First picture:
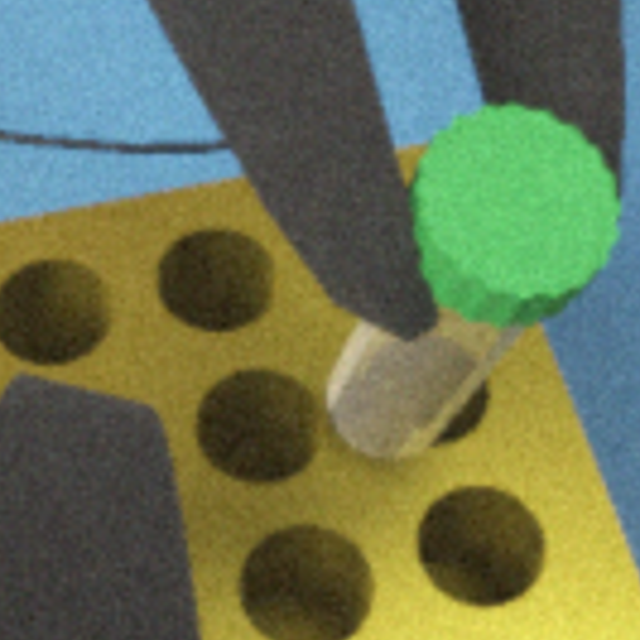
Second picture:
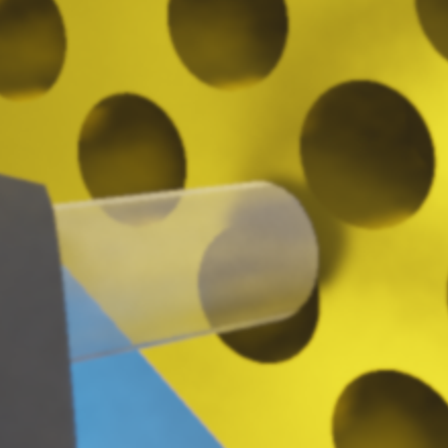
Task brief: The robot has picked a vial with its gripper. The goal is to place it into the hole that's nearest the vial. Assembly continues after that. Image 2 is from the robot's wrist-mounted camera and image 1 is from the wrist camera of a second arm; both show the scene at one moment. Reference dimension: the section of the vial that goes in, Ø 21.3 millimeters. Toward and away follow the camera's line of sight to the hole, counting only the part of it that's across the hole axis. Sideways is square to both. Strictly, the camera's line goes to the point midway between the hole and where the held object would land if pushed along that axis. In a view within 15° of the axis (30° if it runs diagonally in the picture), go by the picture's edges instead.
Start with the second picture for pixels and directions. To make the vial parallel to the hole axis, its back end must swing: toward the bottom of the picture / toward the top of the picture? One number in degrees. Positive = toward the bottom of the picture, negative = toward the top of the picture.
9

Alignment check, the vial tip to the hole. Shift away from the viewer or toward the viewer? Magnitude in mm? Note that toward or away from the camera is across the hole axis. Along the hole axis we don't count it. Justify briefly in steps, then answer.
The second picture: tip at (267, 250), hole at (257, 294)
The first picture: tip at (386, 401), hole at (427, 389)
Let g be the gap along the axis, d the offset away from the second picture's camera, and s the offset downward in the second picture
s ≈ -5.5 mm
In the second picture it looks -4.2 mm out along the axis: 0.58 g + 0.82 d + 0.02 s = -4.2
In the first picture it looks -6.2 mm across the axis (right is positive): 0.99 d - 0.17 s = -6.2
Solving: g = 3.1 mm, d = -7.2 mm
=> 7.2 mm away

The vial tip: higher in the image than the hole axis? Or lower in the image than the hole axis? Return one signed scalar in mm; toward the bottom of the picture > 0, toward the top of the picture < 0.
-5.5

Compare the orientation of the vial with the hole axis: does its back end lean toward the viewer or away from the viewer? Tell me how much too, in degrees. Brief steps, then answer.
Tip at (267, 250)
30 mm back along its center line: (130, 272)
If it were straight, that would be at (156, 297)
The difference has a component of 16.3 px away from the viewer
At about 5.56 px/mm, that's 16.3 / 5.56 = 2.9 mm
Its back end leans asin(2.9 / 30) = 6° that way, so its tip points toward the viewer
=> 6 degrees away
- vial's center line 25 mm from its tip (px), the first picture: (418, 353)
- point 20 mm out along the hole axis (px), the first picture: (445, 332)
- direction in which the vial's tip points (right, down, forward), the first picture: [-0.09, 0.35, 0.93]
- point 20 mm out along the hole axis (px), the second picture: (187, 326)
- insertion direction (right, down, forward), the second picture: [0.60, -0.10, 0.80]
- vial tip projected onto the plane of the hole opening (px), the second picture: (277, 246)
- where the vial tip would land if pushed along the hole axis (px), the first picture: (384, 410)

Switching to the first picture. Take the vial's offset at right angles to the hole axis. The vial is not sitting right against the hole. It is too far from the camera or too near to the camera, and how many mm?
Too near to the camera, by 6.5 mm.

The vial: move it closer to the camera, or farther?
Farther
